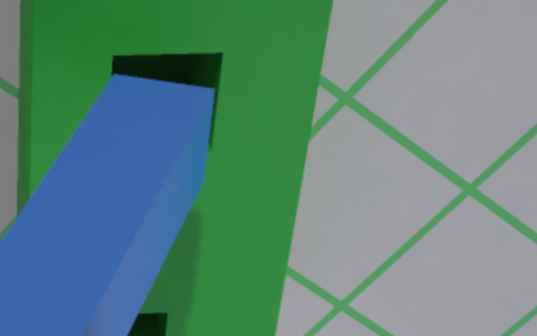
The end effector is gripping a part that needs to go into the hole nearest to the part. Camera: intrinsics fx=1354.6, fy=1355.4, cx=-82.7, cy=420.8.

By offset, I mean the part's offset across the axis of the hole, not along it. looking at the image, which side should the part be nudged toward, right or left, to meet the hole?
right
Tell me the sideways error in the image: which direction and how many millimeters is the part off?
Left, 0.9 mm
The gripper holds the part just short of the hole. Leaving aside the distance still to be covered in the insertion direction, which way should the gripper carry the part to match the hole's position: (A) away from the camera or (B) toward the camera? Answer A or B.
A
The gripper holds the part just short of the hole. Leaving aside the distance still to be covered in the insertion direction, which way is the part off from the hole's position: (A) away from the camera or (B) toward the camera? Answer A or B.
B
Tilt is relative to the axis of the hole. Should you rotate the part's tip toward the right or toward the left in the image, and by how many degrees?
Toward the left, 20°
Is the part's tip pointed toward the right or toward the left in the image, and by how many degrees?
Toward the right, 20°
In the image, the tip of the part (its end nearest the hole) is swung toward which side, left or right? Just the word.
right
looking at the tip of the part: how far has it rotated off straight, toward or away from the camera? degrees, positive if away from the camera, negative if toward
+8°
